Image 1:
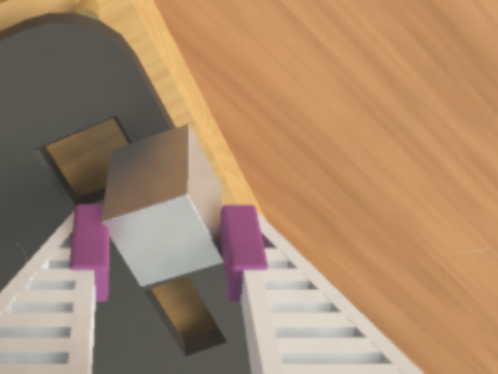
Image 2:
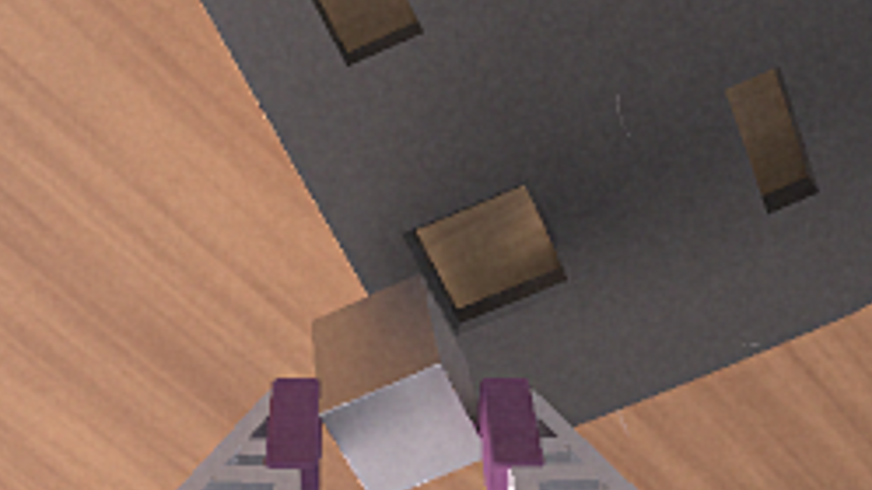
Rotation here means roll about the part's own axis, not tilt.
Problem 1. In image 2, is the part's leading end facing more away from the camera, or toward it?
away
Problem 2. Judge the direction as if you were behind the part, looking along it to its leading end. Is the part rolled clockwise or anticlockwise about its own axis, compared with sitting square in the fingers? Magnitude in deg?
anticlockwise, 25°
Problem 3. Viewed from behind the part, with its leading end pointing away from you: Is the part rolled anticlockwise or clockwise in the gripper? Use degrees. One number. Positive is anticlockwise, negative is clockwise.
+25
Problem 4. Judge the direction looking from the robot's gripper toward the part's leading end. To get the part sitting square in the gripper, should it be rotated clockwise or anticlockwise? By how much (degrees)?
clockwise, 25°
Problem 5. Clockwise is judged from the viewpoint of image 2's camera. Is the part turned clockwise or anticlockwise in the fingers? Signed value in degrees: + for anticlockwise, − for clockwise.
+25
